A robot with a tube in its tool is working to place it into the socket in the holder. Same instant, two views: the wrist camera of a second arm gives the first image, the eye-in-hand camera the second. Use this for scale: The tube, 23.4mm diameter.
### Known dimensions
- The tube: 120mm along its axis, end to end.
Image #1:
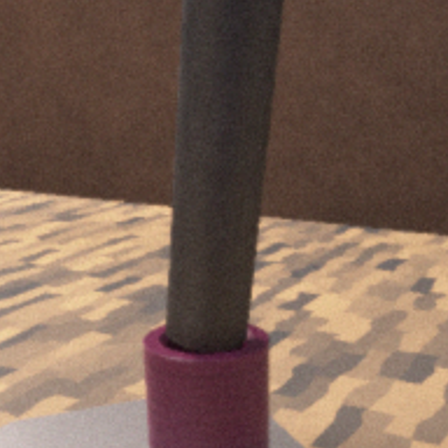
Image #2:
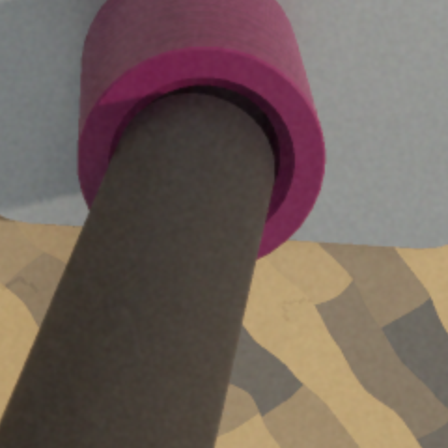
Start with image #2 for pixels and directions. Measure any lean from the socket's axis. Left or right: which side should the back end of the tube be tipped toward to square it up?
Right
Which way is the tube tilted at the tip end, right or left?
Right
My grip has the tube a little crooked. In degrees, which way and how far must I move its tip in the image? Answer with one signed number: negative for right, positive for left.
10.3°
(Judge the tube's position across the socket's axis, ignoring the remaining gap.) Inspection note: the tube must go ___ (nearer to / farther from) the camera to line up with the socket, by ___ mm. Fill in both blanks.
Farther from, 1 mm
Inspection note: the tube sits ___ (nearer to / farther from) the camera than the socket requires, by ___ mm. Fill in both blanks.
Nearer to, 1 mm
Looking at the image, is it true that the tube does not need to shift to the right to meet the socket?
No
